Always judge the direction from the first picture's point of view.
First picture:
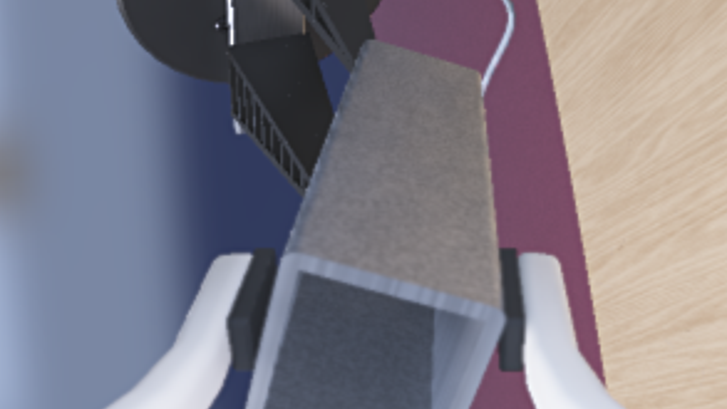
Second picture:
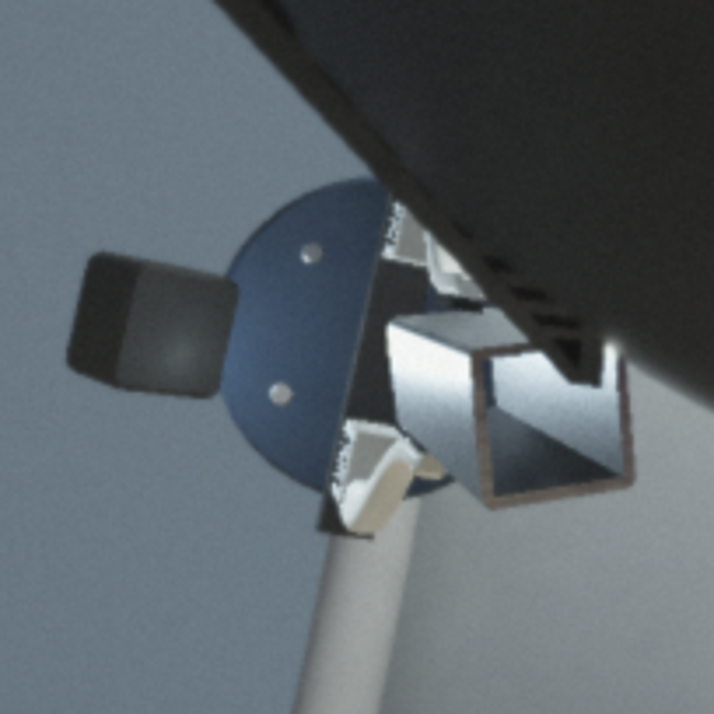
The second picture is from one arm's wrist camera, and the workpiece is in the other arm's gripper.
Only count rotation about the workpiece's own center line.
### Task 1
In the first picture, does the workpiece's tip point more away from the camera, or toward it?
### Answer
away
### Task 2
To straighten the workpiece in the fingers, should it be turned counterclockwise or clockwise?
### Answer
counterclockwise
